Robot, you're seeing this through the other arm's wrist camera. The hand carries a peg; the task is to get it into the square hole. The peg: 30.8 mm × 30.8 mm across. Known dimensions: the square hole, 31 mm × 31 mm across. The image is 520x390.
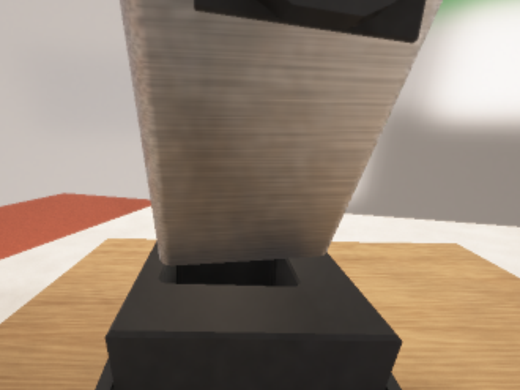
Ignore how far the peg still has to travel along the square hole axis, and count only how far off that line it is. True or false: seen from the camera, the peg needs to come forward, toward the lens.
False
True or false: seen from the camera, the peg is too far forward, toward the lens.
True
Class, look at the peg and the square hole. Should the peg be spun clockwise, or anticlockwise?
clockwise
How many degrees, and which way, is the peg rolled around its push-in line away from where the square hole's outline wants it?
9° counterclockwise.
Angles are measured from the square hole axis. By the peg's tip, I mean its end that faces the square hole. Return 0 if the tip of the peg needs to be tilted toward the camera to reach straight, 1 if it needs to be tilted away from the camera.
0
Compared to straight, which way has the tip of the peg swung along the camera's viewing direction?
Away from the camera
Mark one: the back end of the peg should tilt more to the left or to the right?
left
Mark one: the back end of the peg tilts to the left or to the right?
right
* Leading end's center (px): (234, 202)
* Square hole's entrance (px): (229, 259)
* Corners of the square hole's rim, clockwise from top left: (175, 239), (278, 243), (300, 286), (159, 282)
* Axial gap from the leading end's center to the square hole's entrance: 1.67 cm
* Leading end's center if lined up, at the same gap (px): (231, 191)
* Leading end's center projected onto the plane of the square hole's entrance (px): (231, 280)
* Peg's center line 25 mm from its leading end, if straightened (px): (241, 39)
